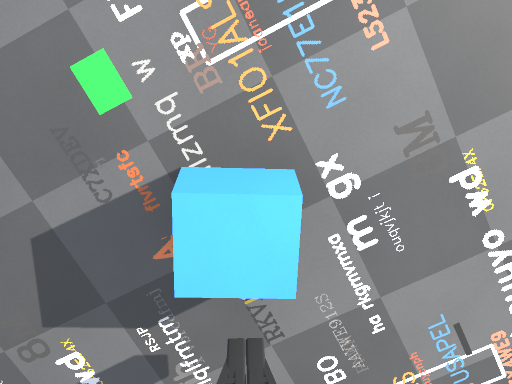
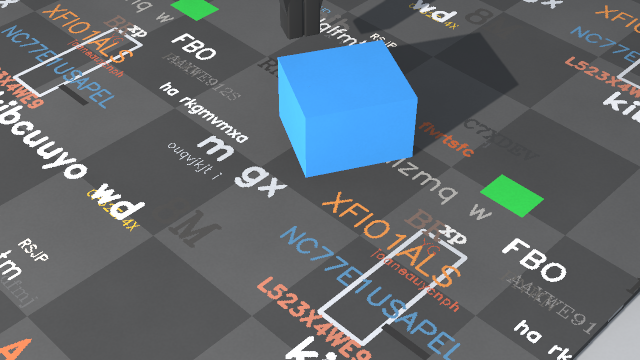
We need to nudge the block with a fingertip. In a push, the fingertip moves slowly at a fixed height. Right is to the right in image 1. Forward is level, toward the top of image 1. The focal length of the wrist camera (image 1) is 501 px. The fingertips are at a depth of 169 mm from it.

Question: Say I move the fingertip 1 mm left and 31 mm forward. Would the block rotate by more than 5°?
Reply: No.

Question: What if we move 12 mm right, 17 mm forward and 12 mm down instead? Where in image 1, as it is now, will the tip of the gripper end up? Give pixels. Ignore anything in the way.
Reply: [278, 285]

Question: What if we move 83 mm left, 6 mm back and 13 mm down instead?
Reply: [16, 343]
